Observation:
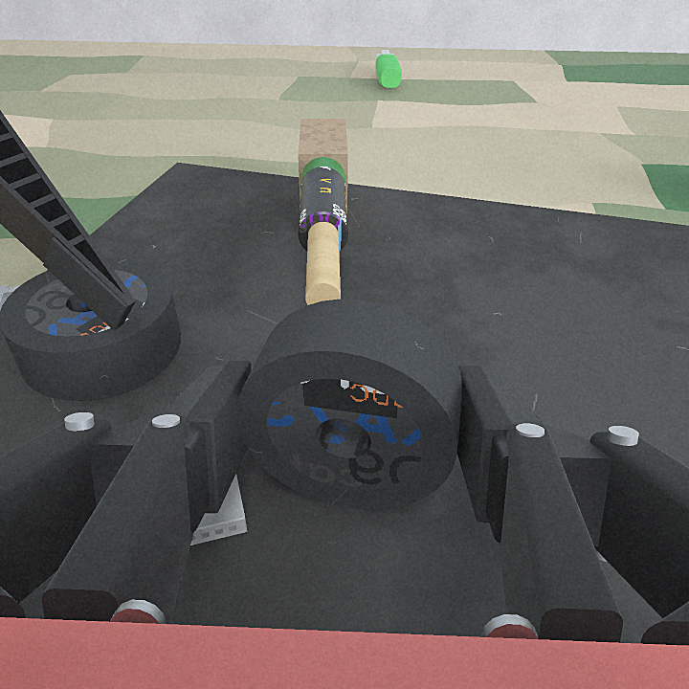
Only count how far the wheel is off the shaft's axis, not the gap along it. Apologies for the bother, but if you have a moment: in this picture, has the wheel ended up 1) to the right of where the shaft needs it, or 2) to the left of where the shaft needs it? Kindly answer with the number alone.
1
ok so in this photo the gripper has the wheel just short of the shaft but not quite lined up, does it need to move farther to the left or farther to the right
farther to the left
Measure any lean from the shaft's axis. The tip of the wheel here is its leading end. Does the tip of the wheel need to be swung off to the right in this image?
No.
